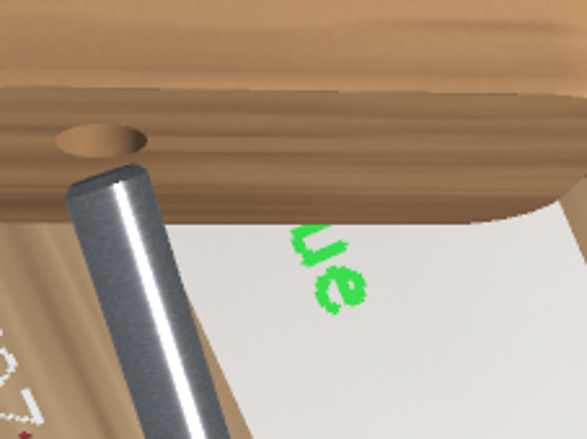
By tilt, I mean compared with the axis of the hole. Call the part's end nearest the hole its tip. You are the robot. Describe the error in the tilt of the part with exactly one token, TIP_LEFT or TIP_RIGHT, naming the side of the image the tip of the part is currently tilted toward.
TIP_LEFT
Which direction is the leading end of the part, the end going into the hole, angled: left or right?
left
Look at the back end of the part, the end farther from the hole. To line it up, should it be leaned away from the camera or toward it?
Toward it
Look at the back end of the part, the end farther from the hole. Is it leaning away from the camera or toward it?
Away
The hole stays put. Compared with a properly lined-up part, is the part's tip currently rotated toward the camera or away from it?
The tip is rotated 23.0° toward the camera.
